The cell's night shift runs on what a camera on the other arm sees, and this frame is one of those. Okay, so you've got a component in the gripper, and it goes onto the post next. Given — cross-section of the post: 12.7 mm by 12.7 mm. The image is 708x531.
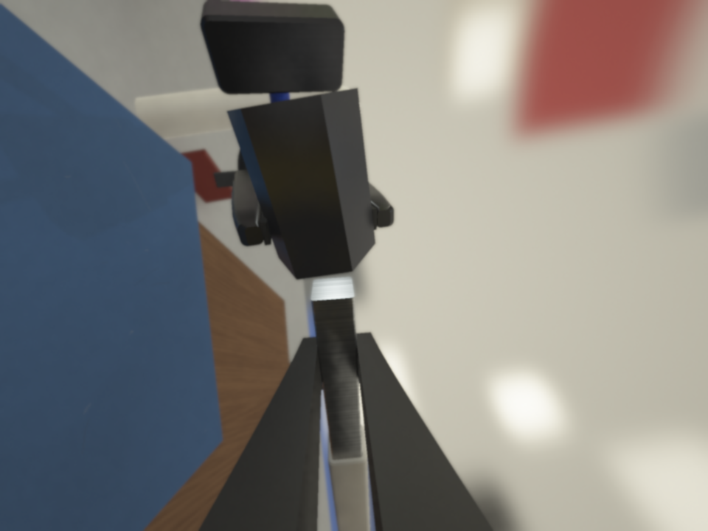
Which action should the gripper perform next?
Tilt the component's rear end 6.6 degrees right and 7.4 degrees away from the camera, pivoting on its leading end. Roll it 2.6 degrees counterclockwise, as seen from its rear end. Shift the component 1 mm right and 3 mm towards the camera. Then push it straight on.

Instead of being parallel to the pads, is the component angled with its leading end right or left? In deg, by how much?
right, 7.3 degrees

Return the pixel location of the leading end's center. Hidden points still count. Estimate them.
(326, 251)

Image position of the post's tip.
(332, 287)

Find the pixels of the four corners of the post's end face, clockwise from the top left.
(313, 279), (351, 276), (354, 297), (310, 300)

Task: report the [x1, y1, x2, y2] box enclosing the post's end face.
[310, 276, 354, 300]

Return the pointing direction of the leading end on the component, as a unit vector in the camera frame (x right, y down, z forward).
[0.15, 0.83, 0.53]

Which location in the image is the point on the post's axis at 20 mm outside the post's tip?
(326, 225)

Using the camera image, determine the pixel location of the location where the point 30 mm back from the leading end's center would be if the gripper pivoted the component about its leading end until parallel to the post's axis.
(316, 143)

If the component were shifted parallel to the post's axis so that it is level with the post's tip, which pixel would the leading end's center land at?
(329, 283)
